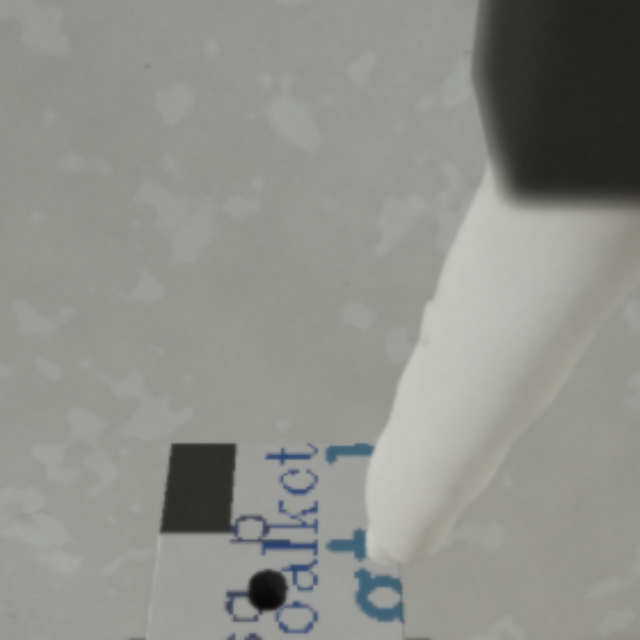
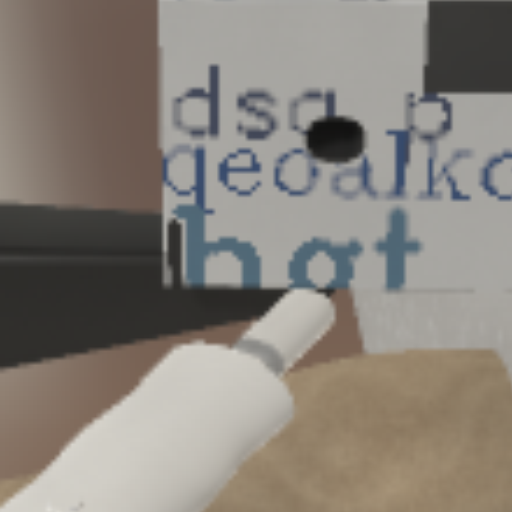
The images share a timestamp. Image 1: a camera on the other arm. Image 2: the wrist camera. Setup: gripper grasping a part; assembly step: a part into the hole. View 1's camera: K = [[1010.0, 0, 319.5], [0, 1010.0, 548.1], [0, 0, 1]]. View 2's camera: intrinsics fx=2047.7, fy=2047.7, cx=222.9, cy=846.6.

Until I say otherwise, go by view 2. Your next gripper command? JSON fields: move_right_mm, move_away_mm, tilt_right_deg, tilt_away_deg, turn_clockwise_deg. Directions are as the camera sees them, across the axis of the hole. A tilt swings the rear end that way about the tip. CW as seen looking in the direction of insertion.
{"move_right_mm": 1.1, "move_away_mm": -10.2, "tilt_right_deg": 24, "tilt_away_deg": -6, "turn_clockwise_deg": -6}
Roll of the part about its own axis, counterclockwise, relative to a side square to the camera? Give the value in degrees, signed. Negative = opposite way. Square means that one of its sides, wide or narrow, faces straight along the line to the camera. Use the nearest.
35
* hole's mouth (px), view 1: [267, 590]
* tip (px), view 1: [384, 539]
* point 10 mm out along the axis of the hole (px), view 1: [262, 518]
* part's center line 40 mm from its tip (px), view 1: [509, 308]
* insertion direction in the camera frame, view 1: [0.00, 0.63, 0.78]
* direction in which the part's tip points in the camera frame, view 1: [-0.08, 0.25, 0.96]
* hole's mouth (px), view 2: [335, 139]
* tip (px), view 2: [311, 307]
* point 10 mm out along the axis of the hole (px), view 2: [333, 183]
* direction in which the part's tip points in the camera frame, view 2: [0.47, -0.59, 0.66]
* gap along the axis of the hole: 0.0089 m
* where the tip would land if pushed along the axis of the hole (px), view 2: [314, 264]
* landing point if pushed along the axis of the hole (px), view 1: [379, 602]
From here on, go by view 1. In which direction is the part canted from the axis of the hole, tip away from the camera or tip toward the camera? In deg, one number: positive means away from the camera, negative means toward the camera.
24
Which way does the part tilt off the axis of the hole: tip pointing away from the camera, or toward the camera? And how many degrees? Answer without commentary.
away, 24 degrees
